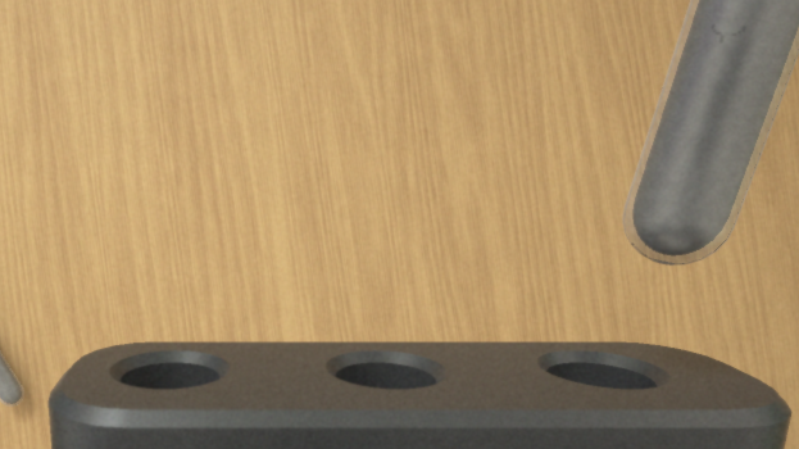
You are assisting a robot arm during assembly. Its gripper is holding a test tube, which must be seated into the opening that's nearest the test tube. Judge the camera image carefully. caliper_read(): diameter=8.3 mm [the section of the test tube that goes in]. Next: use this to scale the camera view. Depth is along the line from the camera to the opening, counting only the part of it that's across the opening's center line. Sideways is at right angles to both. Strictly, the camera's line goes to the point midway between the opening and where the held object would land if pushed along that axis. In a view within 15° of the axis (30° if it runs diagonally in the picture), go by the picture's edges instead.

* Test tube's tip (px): (661,262)
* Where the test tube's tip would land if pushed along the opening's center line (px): (643,385)
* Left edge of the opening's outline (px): (547,360)
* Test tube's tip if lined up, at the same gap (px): (616,253)
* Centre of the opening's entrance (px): (601,368)
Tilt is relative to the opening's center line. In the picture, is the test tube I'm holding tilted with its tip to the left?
Yes
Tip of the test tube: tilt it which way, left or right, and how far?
9° to the right
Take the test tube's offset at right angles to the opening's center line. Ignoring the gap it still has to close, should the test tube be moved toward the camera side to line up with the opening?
No
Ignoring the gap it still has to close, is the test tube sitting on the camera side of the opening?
Yes
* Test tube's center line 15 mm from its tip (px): (724,81)
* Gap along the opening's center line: 11.2 mm
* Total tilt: 9°
